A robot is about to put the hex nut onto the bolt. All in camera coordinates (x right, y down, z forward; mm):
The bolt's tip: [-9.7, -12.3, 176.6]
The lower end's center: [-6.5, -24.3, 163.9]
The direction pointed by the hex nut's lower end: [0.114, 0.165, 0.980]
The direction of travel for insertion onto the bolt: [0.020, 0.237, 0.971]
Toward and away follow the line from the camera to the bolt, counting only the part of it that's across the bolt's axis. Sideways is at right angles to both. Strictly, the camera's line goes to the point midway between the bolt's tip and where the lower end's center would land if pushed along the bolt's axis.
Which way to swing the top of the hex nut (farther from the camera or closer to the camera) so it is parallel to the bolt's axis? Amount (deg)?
Farther, 3°
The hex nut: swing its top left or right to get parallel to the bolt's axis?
Right
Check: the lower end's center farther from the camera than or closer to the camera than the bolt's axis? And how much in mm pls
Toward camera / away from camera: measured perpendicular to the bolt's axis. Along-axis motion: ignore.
Farther, 7.8 mm
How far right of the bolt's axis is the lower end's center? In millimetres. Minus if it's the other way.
5.1
